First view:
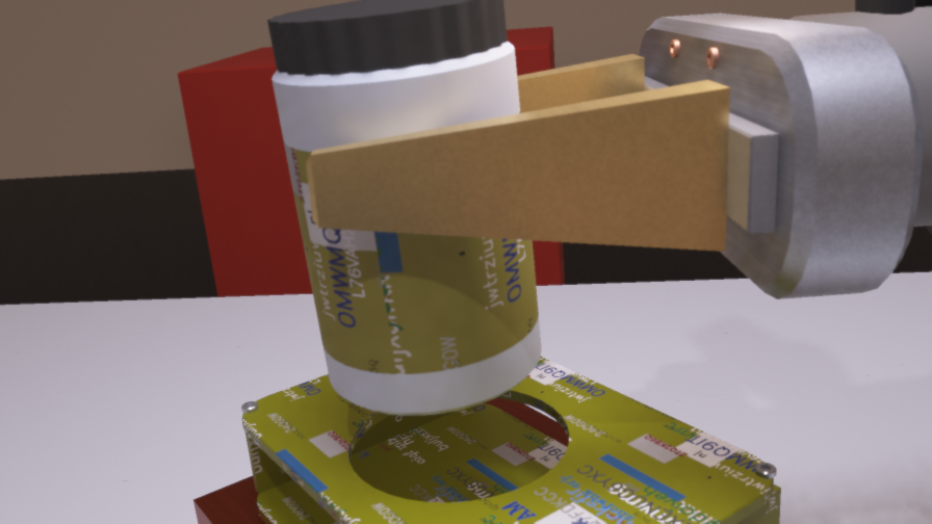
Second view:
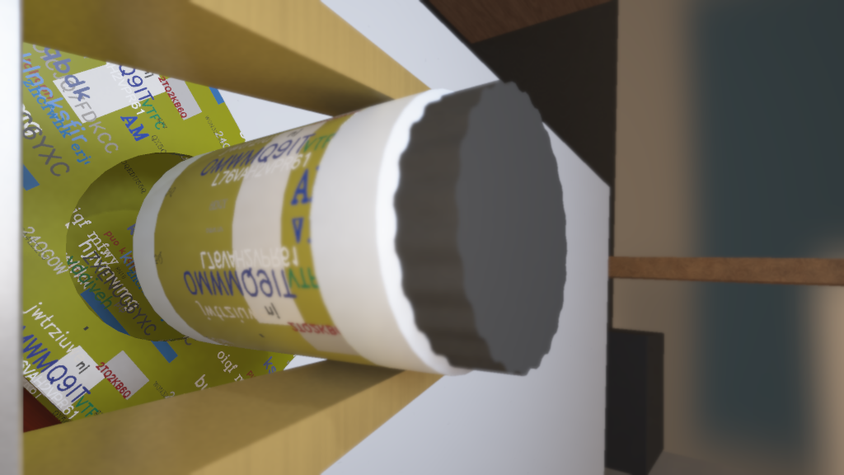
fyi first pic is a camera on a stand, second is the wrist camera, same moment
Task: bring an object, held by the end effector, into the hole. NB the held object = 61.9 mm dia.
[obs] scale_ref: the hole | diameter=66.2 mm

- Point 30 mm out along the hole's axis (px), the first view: (450, 346)
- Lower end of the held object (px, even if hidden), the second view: (232, 247)
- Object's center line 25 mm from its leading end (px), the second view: (282, 244)
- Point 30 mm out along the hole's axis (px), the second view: (227, 246)

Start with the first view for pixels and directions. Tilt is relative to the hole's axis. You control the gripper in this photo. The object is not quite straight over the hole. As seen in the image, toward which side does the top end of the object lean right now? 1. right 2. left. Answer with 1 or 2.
2

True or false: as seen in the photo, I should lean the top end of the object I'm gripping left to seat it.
False
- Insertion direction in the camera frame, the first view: [0.08, 0.94, 0.32]
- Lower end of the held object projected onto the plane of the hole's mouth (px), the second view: (193, 247)
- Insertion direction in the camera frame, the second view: [-0.81, 0.02, 0.58]
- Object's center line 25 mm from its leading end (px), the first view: (424, 283)
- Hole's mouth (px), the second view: (180, 246)
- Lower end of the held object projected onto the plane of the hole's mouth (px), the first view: (443, 438)
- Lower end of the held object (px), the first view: (435, 362)
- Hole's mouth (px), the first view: (458, 437)
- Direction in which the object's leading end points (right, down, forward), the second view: [-0.83, 0.05, 0.55]

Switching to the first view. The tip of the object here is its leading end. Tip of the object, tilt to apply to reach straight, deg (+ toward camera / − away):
2°

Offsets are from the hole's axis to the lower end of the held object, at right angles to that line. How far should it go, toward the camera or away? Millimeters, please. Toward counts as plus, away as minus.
+1 mm

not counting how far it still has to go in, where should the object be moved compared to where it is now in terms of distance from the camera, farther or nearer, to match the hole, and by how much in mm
nearer, 1 mm
